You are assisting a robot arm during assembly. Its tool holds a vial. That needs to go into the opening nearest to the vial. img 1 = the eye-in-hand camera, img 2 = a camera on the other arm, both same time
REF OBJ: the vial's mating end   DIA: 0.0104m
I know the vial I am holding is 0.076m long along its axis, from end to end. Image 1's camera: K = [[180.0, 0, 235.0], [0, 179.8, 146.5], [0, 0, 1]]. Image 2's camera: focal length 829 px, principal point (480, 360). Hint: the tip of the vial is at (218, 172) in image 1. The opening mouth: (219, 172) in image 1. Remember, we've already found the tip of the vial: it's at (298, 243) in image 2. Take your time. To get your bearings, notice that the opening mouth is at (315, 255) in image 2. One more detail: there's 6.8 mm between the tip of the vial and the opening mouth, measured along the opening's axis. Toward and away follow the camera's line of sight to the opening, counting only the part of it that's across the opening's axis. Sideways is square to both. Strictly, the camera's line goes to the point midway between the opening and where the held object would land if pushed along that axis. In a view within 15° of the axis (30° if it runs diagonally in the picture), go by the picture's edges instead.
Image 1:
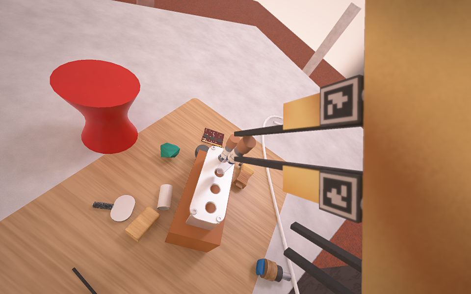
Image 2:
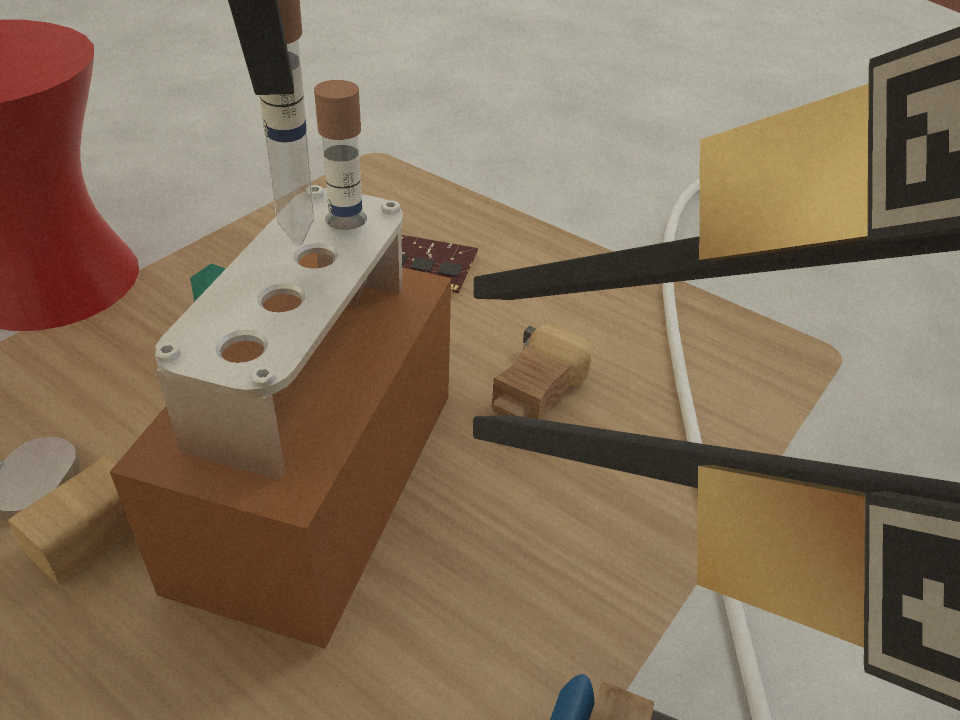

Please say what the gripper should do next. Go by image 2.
Swing the vial's tail end 8° to the far side, pivoting on its tip. Shift the vial 4.6 mm right and 2.9 mm to the far side. Then slide it straight in.
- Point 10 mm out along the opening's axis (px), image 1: (222, 168)
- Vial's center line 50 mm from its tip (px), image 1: (236, 154)
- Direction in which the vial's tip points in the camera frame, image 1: [-0.42, 0.46, 0.79]
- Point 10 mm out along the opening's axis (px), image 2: (312, 226)
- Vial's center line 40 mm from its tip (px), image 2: (284, 121)
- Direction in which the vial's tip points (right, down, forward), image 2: [-0.08, 0.65, 0.75]
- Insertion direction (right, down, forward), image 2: [-0.04, 0.75, 0.66]
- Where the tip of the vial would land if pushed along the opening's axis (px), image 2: (300, 262)
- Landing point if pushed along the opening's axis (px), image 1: (216, 175)
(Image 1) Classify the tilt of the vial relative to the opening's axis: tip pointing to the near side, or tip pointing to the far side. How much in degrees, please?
Far side, 5°
